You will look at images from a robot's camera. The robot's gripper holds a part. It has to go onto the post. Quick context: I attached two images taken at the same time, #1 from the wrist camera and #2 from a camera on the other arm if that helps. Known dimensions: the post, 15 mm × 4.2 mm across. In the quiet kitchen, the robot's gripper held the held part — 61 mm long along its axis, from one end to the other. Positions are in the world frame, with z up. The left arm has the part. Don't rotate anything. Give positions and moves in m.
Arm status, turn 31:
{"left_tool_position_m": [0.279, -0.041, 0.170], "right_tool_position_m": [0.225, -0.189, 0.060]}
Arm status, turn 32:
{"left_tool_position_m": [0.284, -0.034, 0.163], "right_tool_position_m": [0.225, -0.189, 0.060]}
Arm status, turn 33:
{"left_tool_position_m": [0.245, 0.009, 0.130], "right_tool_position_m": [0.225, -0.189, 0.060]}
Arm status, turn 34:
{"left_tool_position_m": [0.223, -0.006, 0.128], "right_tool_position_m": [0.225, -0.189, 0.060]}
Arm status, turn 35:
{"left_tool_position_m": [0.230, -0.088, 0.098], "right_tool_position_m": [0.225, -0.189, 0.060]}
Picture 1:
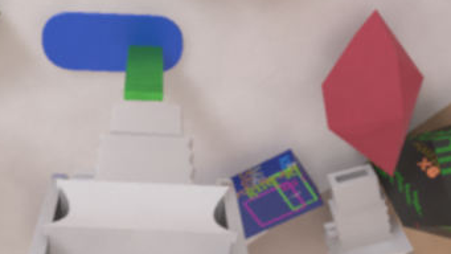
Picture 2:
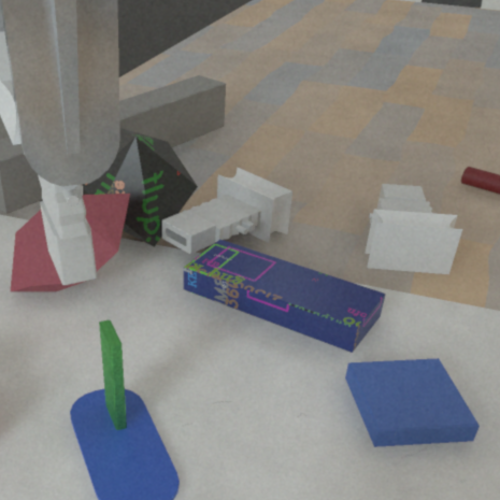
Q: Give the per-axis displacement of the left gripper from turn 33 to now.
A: [-0.015, -0.097, -0.032]

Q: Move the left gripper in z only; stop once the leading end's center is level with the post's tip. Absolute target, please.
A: [0.230, -0.088, 0.071]

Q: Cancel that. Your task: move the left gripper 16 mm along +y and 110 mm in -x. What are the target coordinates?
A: [0.120, -0.072, 0.098]
